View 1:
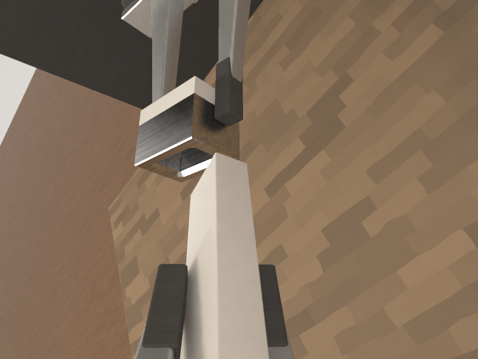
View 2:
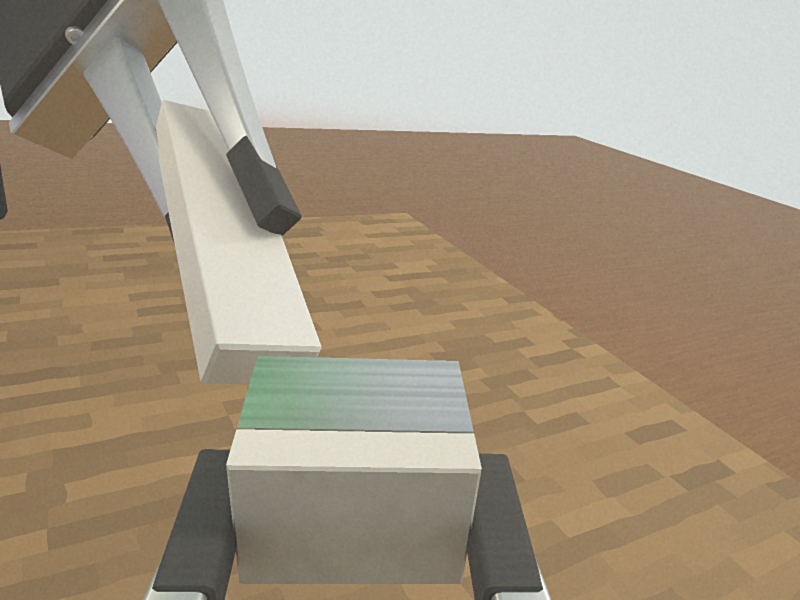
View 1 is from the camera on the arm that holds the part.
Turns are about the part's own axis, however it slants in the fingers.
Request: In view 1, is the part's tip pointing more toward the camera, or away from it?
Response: away
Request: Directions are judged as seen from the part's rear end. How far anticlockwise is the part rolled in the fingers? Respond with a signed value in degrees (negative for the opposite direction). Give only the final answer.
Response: -24
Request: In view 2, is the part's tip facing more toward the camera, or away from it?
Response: toward
